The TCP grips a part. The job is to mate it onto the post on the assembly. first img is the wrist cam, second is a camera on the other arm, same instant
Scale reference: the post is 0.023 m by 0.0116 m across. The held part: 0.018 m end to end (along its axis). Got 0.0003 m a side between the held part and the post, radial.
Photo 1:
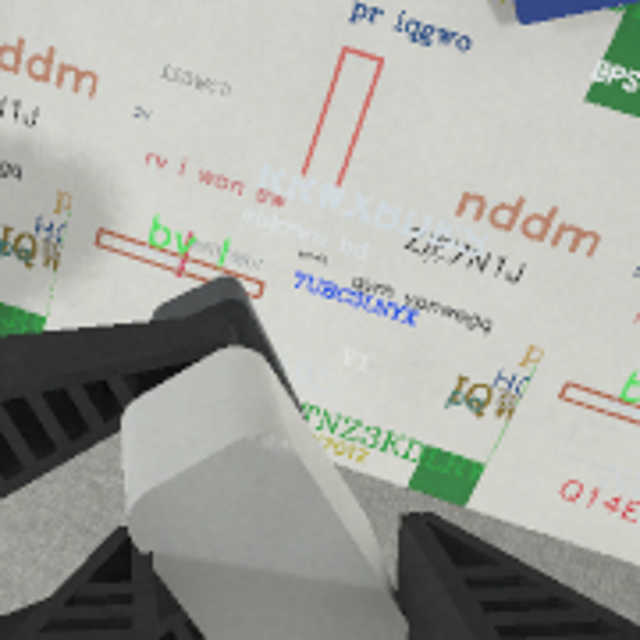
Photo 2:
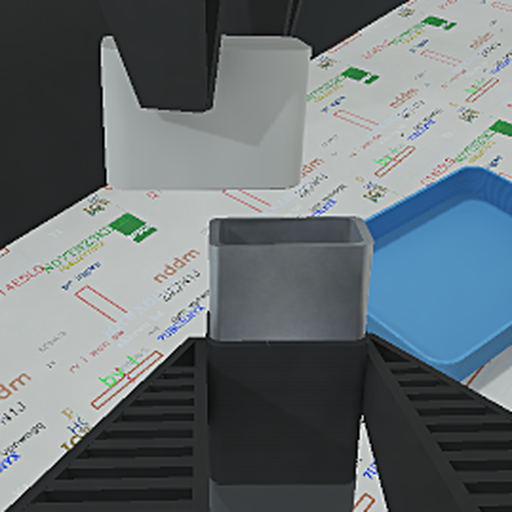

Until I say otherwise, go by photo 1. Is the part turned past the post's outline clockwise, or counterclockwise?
counterclockwise

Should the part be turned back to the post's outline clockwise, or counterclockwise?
clockwise

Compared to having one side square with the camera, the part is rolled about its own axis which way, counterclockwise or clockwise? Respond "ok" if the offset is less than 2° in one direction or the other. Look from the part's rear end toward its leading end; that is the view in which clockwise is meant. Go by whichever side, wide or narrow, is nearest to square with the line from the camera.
counterclockwise

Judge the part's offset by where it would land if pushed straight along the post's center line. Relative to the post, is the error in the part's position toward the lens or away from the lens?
Toward the lens

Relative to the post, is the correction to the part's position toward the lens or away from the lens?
Away from the lens

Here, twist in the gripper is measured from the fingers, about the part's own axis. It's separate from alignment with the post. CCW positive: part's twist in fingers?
+30.0°

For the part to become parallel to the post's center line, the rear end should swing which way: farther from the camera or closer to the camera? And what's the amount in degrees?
1.9° closer

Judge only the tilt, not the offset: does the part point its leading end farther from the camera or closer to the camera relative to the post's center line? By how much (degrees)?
1.9° closer
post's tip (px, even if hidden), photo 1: [268, 549]
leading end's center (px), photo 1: [248, 480]
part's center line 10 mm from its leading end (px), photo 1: [261, 534]
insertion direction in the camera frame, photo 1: [0.00, -0.47, 0.88]
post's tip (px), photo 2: [288, 230]
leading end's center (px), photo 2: [202, 174]
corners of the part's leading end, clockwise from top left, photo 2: [109, 160], [284, 159], [305, 190], [105, 191]
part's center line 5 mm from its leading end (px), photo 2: [202, 139]
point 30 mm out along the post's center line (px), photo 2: [296, 7]
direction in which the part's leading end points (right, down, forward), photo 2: [-0.01, 0.89, 0.46]
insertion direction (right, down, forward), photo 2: [0.02, 0.89, 0.46]
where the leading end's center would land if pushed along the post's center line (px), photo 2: [203, 225]
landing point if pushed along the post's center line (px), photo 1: [240, 445]

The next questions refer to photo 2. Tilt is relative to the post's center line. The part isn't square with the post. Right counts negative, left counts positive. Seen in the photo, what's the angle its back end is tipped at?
-2.0°
